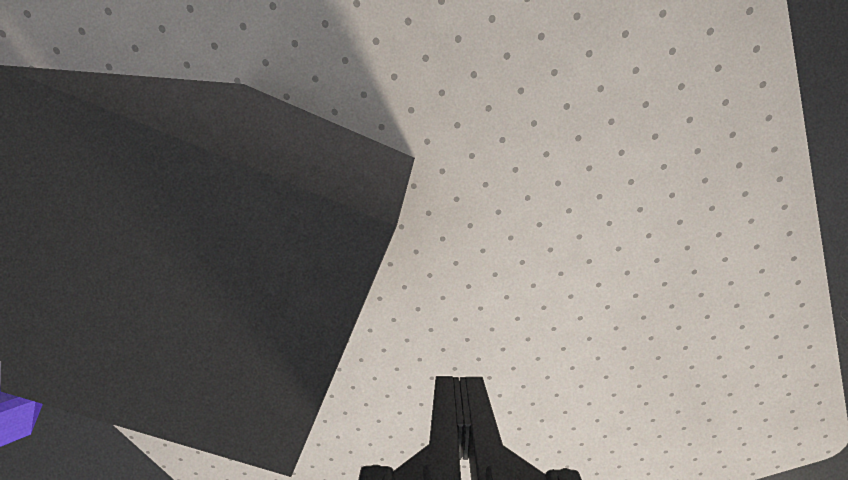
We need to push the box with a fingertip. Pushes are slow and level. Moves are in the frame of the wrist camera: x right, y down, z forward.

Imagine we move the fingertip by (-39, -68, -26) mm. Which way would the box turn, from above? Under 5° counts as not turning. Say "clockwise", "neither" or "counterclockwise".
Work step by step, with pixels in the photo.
The push goes from (458, 392) to (314, 170).
In the photo, it goes mostly up.
The center of mass is at (263, 243). Projected to the push's height, it's at (227, 274).
The push's line passes right of the center of mass.
Pushing up, right of the center of mass, turns it counterclockwise.
Answer: counterclockwise

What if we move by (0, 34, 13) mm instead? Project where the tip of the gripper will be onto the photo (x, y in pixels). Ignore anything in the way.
(455, 472)

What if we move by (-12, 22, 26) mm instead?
(421, 419)
